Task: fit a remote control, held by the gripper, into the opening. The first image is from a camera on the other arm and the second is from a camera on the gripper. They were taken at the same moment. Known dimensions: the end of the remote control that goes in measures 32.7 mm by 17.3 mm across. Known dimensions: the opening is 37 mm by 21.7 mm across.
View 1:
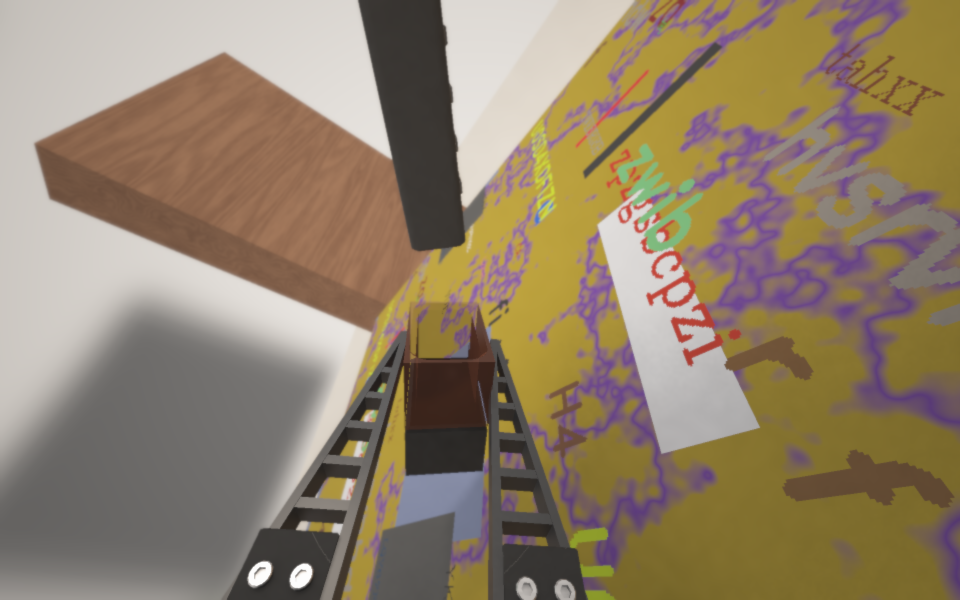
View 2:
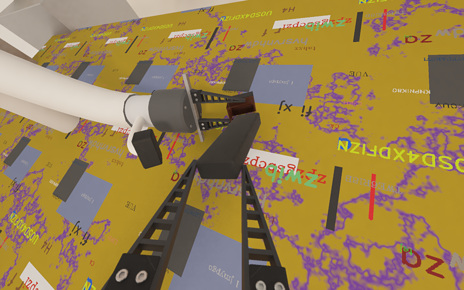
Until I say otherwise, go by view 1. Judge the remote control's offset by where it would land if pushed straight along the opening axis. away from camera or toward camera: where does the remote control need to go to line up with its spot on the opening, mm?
toward camera, 9.4 mm

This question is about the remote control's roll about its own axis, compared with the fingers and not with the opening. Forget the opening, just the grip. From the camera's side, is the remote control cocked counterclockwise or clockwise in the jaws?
counterclockwise

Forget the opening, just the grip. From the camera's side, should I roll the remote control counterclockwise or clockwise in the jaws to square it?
clockwise

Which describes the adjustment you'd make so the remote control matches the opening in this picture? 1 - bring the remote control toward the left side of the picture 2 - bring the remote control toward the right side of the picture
2

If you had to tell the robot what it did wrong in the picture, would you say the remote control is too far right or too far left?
I'd say it's too far left.

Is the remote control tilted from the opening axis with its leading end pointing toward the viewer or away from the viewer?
away

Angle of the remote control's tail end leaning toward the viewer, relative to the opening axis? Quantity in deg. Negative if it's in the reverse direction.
+13

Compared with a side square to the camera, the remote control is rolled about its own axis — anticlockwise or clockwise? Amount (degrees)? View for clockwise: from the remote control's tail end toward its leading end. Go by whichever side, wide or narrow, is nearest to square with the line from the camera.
2 degrees clockwise

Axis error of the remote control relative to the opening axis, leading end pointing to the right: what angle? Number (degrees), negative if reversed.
+9

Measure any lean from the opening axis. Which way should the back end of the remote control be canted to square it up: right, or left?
It should be canted right.

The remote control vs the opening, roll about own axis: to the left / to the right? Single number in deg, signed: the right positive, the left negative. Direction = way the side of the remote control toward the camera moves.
0
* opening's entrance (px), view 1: [447, 327]
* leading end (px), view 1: [437, 227]
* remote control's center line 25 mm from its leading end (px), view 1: [425, 152]
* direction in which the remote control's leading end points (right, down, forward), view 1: [0.07, 0.78, 0.62]
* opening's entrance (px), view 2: [242, 113]
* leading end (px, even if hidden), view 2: [248, 119]
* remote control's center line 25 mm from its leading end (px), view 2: [244, 126]
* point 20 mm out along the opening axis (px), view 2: [242, 119]
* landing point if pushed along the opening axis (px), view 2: [247, 109]
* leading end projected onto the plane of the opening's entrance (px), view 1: [435, 315]

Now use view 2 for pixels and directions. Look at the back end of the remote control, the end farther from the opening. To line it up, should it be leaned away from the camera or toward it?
Away

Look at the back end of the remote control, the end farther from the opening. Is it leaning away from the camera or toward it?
Toward it

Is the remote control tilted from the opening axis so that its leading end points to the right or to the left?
right

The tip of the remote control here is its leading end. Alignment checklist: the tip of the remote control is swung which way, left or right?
right
